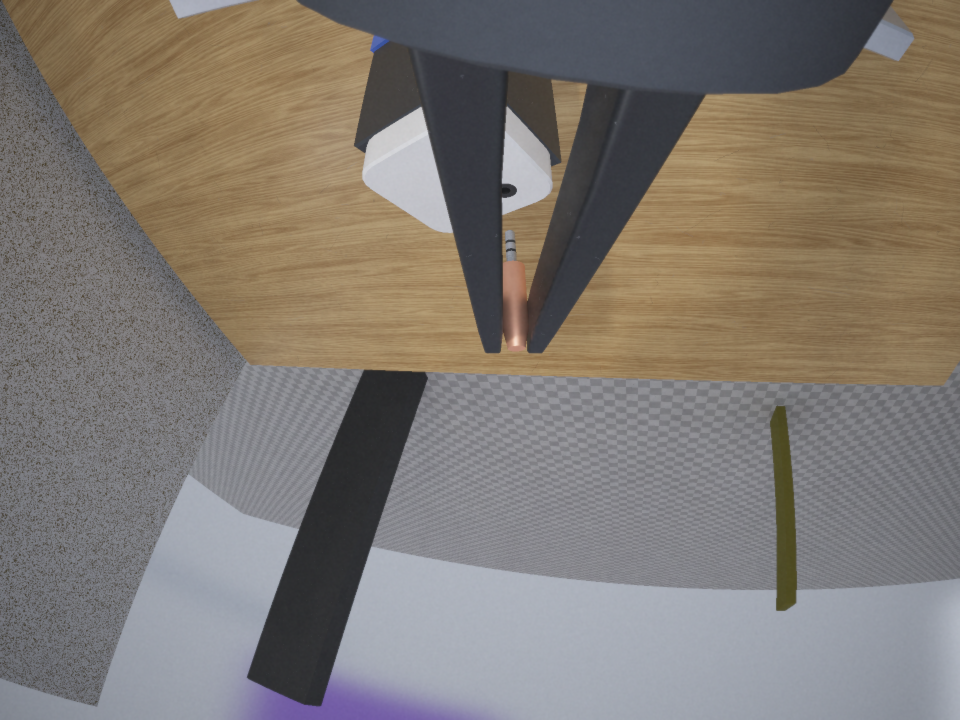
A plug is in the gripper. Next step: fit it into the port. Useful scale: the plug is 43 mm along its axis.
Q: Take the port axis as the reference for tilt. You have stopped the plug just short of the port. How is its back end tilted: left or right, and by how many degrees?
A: Right, 2°
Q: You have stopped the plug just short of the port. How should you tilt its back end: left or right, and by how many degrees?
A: Left, 2°
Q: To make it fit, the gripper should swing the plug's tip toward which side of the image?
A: Right
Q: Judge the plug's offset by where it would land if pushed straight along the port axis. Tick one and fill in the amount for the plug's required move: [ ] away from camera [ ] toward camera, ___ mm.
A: Away from camera, 2.9 mm
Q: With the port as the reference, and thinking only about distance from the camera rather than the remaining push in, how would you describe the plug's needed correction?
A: Further from the camera
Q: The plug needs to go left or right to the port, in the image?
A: Left
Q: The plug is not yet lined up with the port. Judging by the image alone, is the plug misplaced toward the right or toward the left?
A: Toward the right
